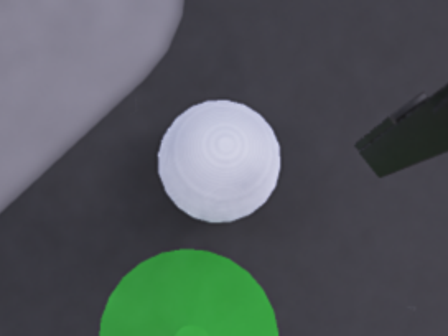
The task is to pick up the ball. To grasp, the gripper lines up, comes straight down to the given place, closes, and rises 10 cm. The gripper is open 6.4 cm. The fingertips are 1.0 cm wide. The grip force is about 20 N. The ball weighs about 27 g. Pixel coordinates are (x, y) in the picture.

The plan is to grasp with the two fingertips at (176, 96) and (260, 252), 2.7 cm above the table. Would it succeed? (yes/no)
yes
